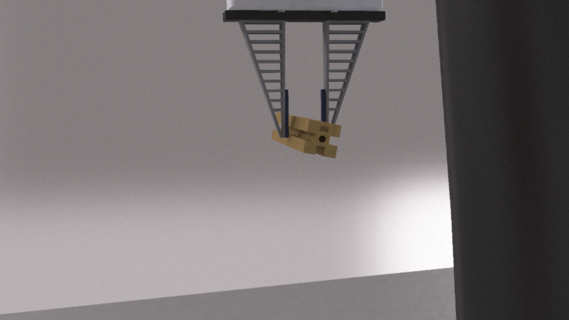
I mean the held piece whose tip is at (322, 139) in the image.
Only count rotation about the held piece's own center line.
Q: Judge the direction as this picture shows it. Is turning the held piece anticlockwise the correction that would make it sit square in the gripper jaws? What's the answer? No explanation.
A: Yes
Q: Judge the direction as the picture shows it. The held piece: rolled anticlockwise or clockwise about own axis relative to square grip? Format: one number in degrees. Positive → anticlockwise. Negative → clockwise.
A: -12
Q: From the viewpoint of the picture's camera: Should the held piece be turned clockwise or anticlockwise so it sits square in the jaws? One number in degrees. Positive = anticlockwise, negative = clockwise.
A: 12
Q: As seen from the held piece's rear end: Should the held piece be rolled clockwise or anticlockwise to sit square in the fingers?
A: Clockwise
